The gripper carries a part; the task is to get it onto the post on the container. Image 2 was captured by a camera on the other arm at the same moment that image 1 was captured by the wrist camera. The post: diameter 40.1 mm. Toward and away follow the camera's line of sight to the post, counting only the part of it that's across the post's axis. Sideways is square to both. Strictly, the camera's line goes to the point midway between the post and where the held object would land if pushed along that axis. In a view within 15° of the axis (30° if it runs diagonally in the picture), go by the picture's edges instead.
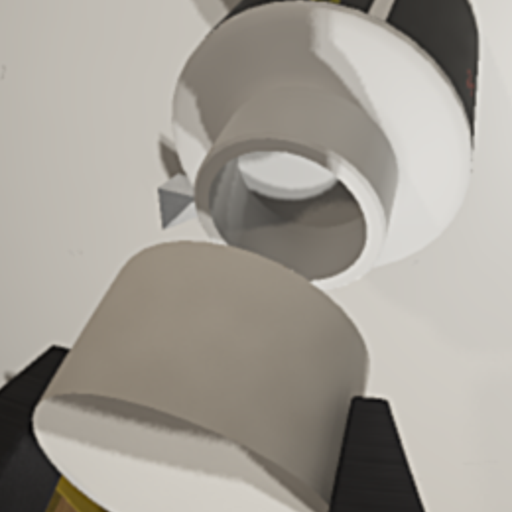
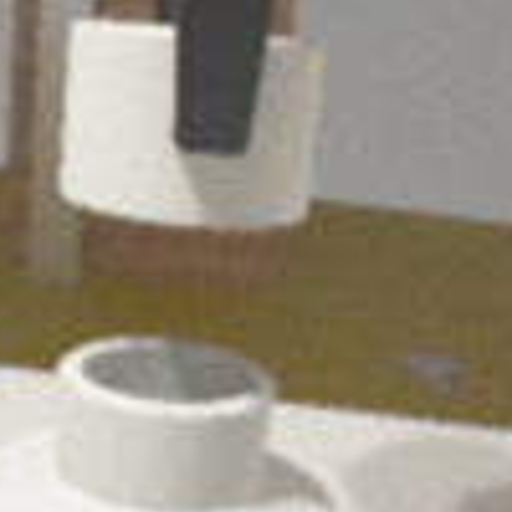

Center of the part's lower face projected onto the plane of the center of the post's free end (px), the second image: (168, 372)
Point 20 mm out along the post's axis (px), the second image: (177, 267)
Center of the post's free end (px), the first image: (285, 220)
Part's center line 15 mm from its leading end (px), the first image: (209, 414)
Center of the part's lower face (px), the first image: (237, 342)
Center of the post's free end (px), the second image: (167, 372)
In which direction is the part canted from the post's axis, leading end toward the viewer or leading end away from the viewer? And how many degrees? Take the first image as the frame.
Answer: 0°
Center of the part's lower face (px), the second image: (183, 200)
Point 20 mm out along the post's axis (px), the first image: (257, 290)
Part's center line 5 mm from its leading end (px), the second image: (186, 172)
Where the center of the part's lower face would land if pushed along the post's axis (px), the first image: (286, 220)
